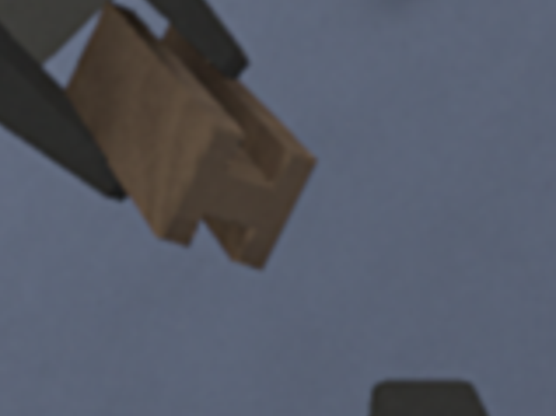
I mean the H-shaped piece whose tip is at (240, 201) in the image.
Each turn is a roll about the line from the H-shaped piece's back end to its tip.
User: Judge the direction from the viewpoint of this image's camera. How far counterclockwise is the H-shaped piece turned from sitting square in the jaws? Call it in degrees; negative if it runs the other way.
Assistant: 18
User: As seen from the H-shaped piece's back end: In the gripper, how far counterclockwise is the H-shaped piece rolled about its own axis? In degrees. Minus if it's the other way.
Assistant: -18
